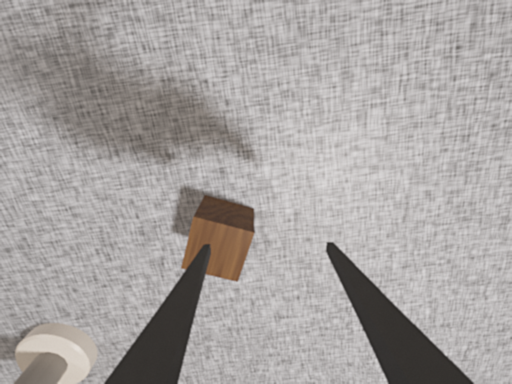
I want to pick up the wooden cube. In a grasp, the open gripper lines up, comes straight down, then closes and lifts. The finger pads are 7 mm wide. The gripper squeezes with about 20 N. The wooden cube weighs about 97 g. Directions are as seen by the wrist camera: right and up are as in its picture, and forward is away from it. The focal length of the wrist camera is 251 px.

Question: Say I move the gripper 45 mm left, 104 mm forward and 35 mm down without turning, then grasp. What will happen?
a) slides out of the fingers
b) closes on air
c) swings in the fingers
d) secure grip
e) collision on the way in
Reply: a

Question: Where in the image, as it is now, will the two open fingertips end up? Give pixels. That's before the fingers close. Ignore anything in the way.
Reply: (184, 260) and (253, 259)
